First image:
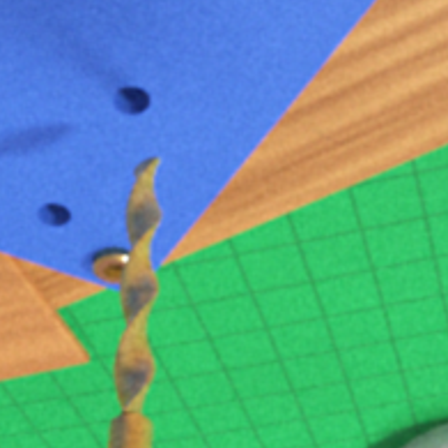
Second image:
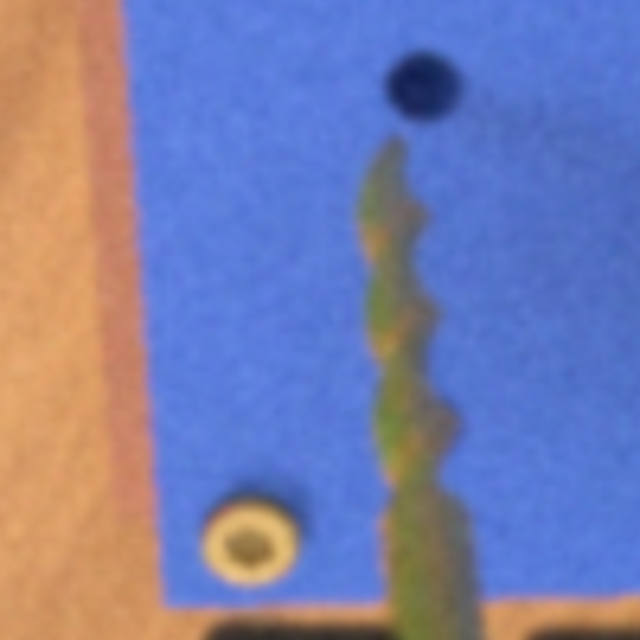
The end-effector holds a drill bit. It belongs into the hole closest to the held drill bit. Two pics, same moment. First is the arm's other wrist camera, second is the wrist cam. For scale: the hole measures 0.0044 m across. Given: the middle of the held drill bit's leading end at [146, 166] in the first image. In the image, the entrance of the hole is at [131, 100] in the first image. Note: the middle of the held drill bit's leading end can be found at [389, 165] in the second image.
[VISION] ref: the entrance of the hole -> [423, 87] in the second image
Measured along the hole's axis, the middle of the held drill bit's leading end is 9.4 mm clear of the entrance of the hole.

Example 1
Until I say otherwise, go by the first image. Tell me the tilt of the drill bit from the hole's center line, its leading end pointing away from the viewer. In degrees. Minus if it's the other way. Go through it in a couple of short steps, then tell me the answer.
If it were straight, the drill bit would be seen about 46° from end-on
It's seen about 45° from end-on
Its tail end leans 46 - 45 = 1° toward the viewer, so its leading end points away from the viewer
Final answer: 1
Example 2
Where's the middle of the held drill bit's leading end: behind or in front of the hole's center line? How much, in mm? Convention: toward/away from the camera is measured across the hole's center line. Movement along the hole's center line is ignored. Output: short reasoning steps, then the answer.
The first image: leading end at [146, 166], hole at [131, 100]
The second image: leading end at [389, 165], hole at [423, 87]
Let g be the gap along the axis, d the offset away from the first image's camera, and s the offset to the right in the first image
s ≈ 1.9 mm
In the first image it looks 6.9 mm out along the axis: 0.68 g + 0.73 d - 0.01 s = 6.9
In the second image it looks 3.9 mm out along the axis: 0.41 g - 0.84 d + 0.34 s = 3.9
Solving: g = 9.4 mm, d = 0.7 mm
Final answer: 0.7 mm behind
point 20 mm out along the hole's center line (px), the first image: [125, 236]
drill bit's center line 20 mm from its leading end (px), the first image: [138, 313]
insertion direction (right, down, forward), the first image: [0.04, -0.74, 0.67]
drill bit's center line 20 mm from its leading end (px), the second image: [409, 364]
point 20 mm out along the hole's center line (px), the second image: [436, 259]
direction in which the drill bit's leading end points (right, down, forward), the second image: [-0.05, -0.46, 0.88]
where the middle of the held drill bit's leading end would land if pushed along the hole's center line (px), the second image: [386, 90]
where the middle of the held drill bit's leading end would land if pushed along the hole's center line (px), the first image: [148, 106]
